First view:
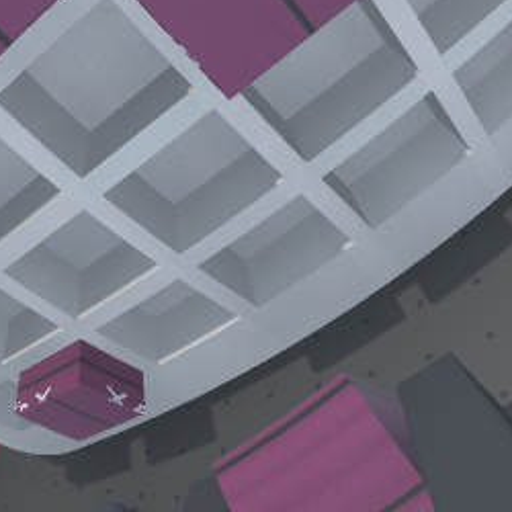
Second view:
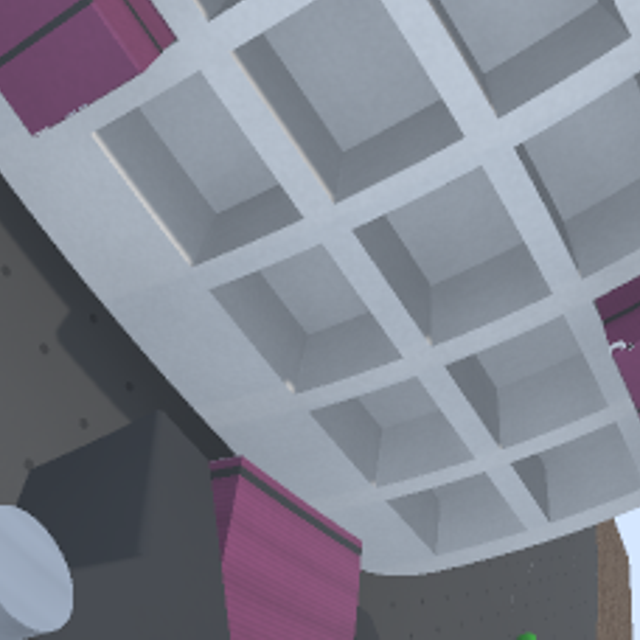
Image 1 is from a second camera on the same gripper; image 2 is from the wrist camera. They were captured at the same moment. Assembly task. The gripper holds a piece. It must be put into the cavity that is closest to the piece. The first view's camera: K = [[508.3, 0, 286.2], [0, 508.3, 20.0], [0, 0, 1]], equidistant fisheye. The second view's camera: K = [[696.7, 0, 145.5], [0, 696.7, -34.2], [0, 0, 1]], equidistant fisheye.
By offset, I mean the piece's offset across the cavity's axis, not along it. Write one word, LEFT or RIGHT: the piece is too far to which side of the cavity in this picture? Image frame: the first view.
LEFT

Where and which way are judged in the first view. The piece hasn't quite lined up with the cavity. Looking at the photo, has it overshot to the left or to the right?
It has overshot to the left.

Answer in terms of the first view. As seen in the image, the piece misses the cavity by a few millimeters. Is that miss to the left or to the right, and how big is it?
To the left, 3.5 mm

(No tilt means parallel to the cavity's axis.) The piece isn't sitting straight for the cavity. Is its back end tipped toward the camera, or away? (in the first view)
Toward

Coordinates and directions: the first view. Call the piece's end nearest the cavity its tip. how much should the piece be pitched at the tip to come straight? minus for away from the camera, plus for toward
+4°

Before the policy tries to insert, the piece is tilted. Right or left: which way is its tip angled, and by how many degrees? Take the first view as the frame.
Left, 9 degrees

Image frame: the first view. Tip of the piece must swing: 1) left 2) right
2

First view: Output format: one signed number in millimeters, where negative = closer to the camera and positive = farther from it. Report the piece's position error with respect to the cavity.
1.4

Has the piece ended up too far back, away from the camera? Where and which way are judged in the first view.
Yes

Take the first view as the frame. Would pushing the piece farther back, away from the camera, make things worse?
Yes
